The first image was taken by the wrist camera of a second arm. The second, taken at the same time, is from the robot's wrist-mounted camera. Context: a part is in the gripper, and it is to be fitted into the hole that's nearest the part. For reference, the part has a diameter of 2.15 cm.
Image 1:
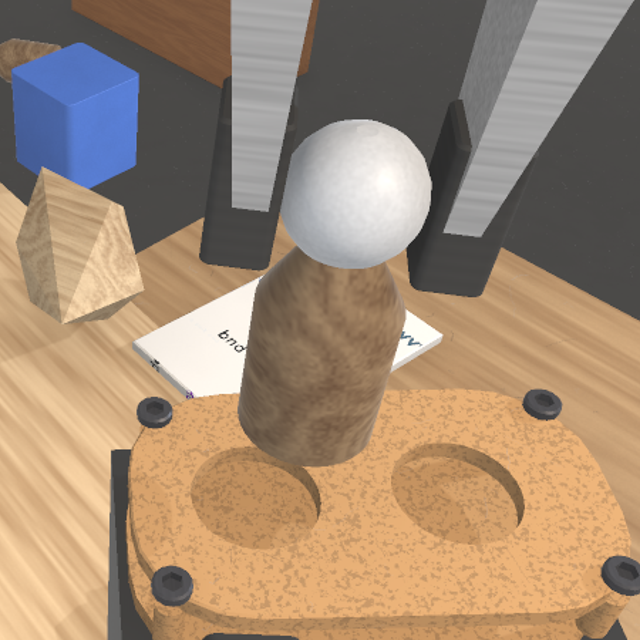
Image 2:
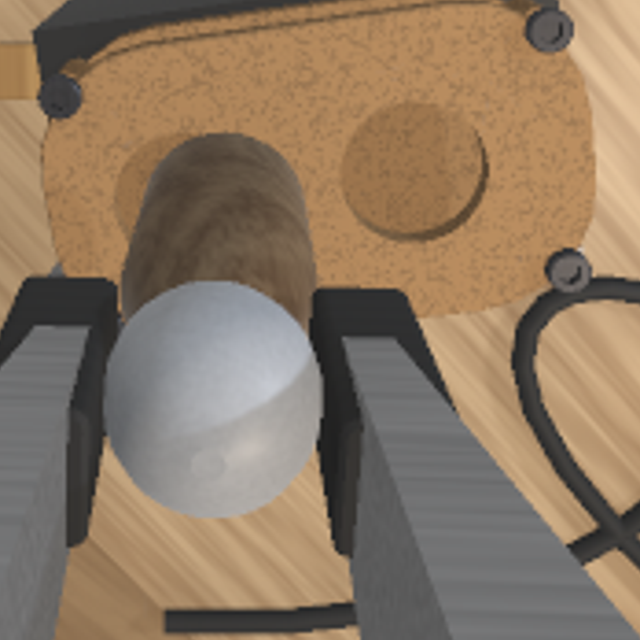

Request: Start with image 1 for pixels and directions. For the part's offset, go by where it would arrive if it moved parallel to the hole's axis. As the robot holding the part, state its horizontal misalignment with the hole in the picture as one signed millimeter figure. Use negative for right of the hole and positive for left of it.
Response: -5.2 mm
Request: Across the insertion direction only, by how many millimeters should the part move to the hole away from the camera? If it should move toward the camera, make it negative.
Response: -5.9 mm
